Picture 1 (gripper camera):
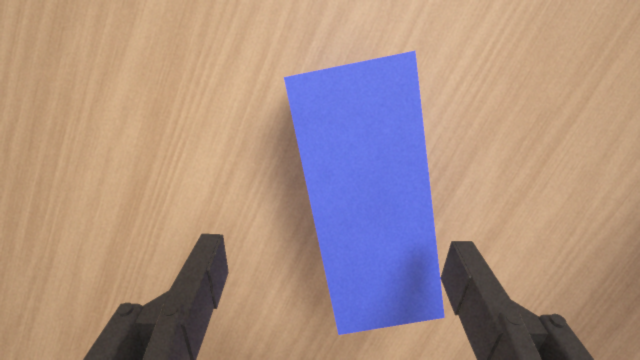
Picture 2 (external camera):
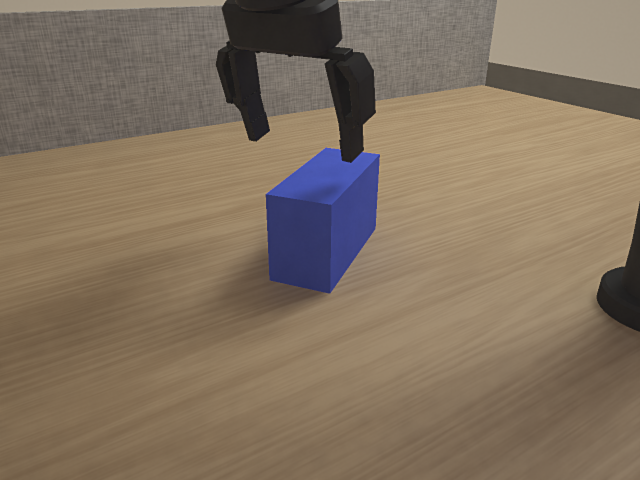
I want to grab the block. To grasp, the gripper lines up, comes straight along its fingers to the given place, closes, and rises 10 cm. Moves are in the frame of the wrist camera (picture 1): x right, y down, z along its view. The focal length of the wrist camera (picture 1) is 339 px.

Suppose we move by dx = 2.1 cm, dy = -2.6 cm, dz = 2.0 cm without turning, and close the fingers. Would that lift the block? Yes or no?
No

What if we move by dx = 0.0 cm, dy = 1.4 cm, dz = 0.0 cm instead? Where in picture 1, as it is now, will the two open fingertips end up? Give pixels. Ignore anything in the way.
(226, 284) and (445, 290)

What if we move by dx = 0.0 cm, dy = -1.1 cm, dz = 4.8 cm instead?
(248, 217) and (415, 222)

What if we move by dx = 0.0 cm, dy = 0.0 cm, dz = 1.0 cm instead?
(231, 249) and (437, 255)

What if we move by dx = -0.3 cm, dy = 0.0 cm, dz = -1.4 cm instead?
(210, 261) and (451, 268)
